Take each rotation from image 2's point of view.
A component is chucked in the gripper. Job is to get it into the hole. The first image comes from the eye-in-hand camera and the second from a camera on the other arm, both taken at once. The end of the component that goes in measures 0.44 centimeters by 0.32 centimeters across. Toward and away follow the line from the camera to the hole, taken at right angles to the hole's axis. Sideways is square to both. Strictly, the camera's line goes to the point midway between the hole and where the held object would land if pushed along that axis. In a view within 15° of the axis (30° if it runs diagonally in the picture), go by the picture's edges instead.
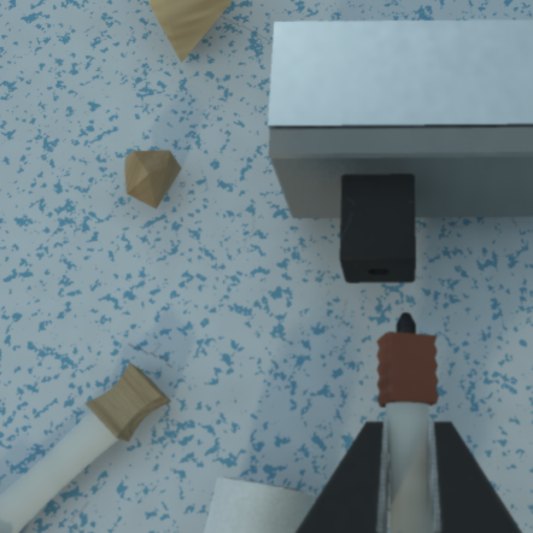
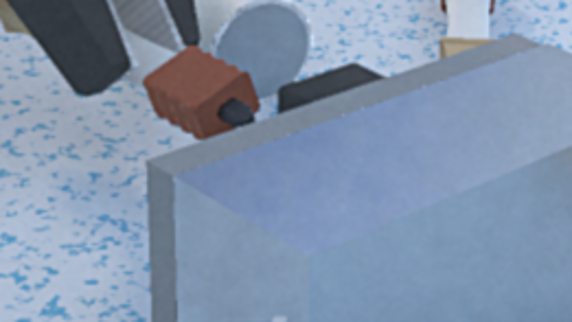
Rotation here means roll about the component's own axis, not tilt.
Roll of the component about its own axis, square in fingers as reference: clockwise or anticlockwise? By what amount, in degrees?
Anticlockwise, 20°
